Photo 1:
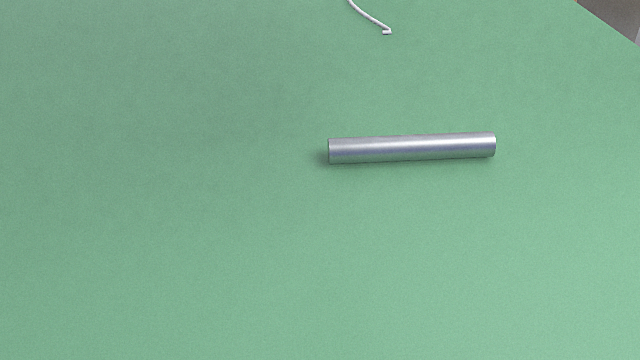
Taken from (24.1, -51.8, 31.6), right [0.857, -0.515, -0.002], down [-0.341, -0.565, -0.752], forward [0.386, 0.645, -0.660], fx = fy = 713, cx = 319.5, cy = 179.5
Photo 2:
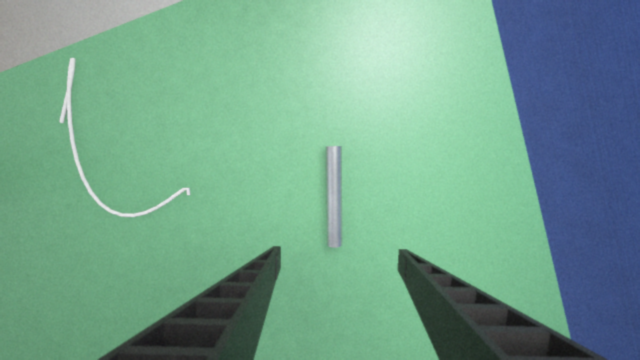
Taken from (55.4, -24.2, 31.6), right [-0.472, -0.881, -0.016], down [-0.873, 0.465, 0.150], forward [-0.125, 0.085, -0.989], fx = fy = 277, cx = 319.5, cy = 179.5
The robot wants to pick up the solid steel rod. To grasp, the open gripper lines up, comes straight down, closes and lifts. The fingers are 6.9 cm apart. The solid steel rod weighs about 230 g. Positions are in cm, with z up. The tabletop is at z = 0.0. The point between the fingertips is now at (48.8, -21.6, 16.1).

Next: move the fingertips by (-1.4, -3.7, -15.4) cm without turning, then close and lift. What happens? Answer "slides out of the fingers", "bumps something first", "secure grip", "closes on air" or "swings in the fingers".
bumps something first
